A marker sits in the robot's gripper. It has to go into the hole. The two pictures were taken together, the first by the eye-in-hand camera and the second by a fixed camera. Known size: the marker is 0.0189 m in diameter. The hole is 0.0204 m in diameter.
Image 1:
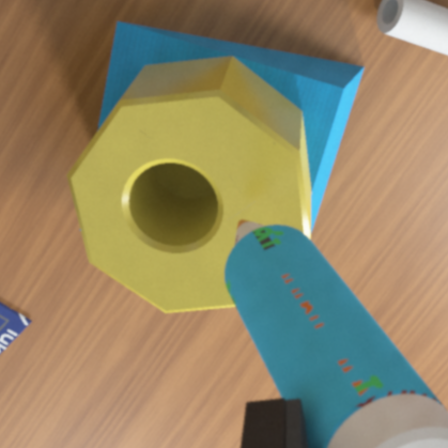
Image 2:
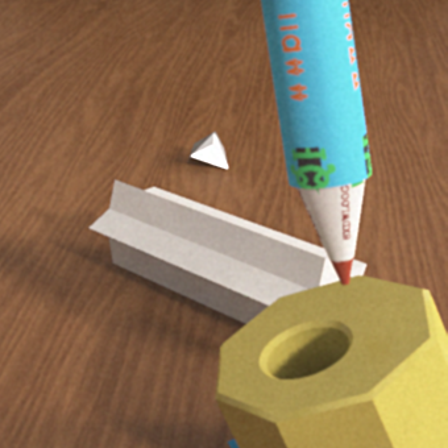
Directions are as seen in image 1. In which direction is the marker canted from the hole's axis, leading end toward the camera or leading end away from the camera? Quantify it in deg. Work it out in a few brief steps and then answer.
Leading end at x=242, y=223
50 mm back along its center line: x=308, y=326
If it were straight, that would be at x=219, y=341
The difference has a component of 32.2 px toward the camera
At about 5.15 px/mm, that's 32.2 / 5.15 = 6.3 mm
Its tail end leans asin(6.3 / 50) = 7° that way, so its leading end points away from the camera
Answer: away, 7 degrees

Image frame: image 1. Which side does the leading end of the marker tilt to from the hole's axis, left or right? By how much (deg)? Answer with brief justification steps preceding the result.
Leading end at x=242, y=223
50 mm back along its center line: x=308, y=326
If it were straight, that would be at x=219, y=341
The difference has a component of 80.4 px right
At about 5.92 px/mm, that's 80.4 / 5.92 = 13.6 mm
Its tail end leans asin(13.6 / 50) = 16° that way, so its leading end points left
Answer: left, 16 degrees

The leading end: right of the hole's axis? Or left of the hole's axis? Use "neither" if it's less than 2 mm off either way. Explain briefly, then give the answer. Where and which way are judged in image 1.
Leading end at x=242, y=223, hole at x=172, y=207
Gap along the axis ≈ 8.3 mm
Pushed straight in, it lands at x=244, y=208
Its miss has a component of 69.8 px right
Scale that way ≈ 4.47 px/mm
Offset = 69.8 / 4.47 = 15.6 mm
Answer: right
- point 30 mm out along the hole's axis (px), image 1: x=150, y=265
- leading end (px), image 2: x=345, y=283
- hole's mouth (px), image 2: x=305, y=349
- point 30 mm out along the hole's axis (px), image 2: x=258, y=244
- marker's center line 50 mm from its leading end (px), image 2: x=315, y=79
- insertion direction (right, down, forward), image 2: [0.44, 0.85, 0.30]
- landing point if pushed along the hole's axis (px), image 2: x=357, y=311
